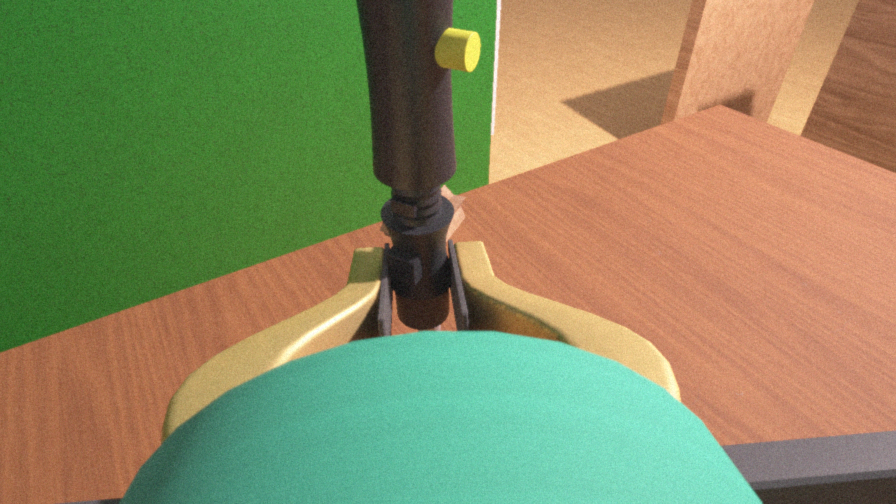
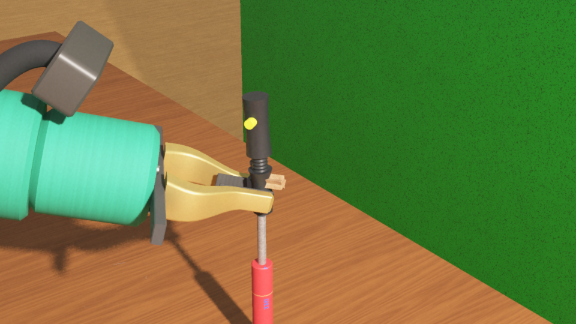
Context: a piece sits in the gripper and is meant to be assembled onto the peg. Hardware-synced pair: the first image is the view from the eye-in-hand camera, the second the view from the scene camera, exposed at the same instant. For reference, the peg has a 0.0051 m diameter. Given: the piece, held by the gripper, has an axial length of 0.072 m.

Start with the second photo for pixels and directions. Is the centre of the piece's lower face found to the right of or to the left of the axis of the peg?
right
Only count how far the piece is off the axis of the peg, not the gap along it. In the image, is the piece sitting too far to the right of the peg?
Yes
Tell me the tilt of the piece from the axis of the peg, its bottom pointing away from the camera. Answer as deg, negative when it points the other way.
0
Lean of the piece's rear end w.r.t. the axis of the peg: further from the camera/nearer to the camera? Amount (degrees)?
0 deg
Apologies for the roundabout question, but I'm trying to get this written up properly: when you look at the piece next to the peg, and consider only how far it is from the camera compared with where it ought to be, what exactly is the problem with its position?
It's too far from the camera
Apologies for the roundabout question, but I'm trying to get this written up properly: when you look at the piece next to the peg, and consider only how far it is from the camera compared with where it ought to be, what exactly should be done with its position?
Move it closer to the camera
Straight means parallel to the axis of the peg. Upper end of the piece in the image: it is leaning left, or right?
left
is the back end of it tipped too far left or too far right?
left
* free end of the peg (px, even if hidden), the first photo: [428, 320]
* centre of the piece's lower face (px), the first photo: [423, 310]
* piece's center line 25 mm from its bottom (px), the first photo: [418, 221]
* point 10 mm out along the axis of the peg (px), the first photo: [427, 287]
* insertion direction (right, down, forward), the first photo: [0.00, 0.79, 0.61]
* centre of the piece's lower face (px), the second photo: [262, 210]
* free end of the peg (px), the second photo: [261, 215]
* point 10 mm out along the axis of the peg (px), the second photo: [261, 200]
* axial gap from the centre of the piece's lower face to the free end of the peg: 2.1 mm
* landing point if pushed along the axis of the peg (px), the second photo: [263, 214]
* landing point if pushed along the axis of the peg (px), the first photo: [423, 317]
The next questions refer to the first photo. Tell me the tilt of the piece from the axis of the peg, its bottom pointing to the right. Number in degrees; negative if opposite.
0
